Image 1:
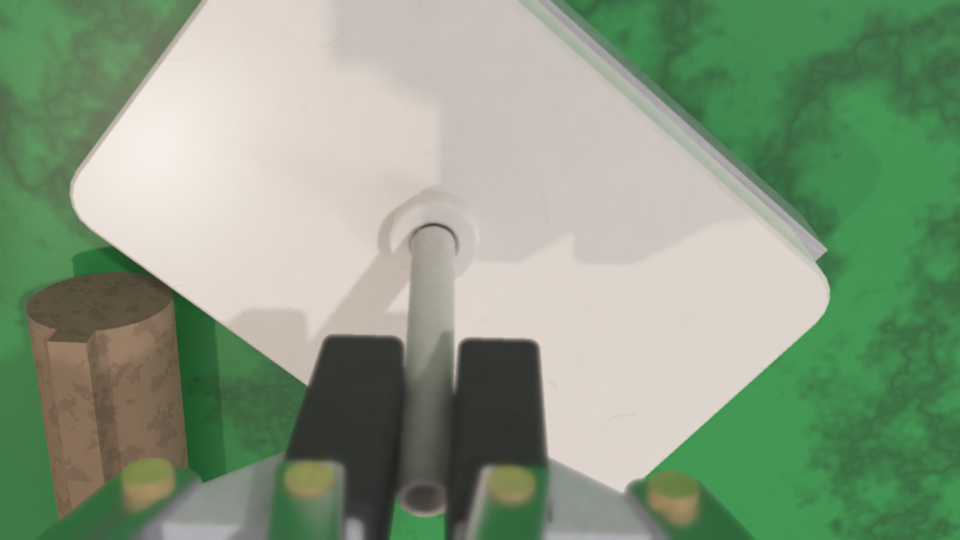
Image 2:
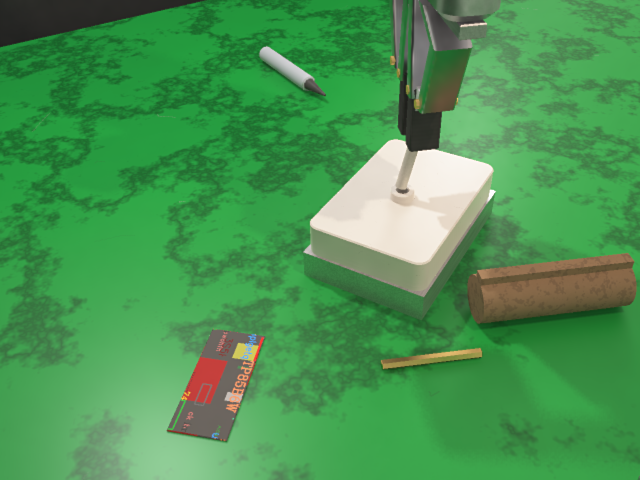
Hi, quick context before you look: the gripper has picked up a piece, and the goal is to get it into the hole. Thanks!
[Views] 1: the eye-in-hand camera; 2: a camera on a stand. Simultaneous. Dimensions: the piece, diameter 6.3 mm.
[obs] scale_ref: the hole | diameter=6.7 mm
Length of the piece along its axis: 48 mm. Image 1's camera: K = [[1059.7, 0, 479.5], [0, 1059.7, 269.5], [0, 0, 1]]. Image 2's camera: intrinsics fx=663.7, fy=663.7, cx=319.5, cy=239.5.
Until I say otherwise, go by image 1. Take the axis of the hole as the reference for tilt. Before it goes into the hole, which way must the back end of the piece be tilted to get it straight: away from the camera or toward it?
The back end must be tilted 13° toward the camera.
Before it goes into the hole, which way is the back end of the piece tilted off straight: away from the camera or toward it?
The back end is tilted 13° away from the camera.
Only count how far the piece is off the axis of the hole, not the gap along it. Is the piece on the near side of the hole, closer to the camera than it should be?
Yes
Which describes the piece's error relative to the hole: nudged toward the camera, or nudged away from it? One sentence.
It's nudged toward the camera.
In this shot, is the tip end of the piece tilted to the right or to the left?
It's tilted to the left.
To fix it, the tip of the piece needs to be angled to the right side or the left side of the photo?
It needs to be angled to the right side.
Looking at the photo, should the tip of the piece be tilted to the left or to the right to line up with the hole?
To the right.
